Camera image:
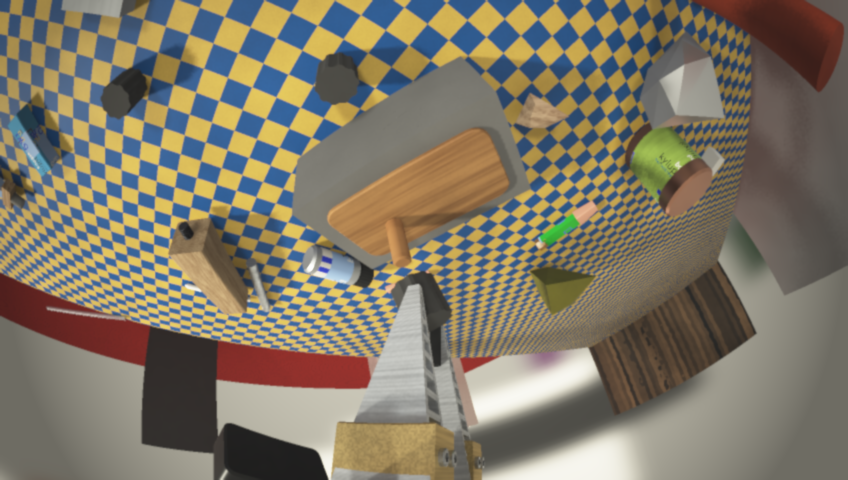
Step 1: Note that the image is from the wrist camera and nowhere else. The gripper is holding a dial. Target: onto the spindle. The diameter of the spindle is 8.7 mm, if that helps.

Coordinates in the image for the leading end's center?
[412, 285]
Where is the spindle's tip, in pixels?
[402, 263]
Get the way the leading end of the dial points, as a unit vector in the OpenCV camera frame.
[-0.40, -0.72, 0.56]
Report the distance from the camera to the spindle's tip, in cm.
14.1 cm
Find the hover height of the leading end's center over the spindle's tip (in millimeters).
14.0 mm
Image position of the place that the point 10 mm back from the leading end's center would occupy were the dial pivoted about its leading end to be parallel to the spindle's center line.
[417, 306]
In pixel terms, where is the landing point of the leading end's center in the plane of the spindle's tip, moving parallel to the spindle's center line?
[405, 258]
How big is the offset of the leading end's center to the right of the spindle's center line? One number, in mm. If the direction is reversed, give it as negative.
1.8
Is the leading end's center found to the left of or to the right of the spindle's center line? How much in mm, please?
right, 1.8 mm
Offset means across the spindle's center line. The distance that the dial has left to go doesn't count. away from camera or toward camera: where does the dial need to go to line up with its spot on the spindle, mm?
away from camera, 3.1 mm
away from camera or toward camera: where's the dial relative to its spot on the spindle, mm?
toward camera, 3.1 mm
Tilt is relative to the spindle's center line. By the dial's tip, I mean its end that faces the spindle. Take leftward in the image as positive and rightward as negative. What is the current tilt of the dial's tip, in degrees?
10.7°
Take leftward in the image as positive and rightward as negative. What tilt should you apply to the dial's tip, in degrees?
-10.7°
